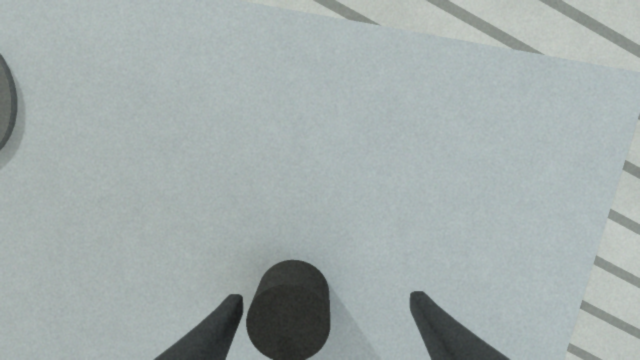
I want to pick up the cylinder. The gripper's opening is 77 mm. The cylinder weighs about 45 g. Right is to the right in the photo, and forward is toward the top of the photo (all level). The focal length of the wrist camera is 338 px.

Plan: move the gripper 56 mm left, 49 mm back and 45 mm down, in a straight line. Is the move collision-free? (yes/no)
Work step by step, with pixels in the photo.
Path of the gripper's tip: (326, 302) to (234, 339)
Height above the table: 49 mm to 4 mm
After 58 mm, a finger hits the cylinder at (328, 334).
Answer: no
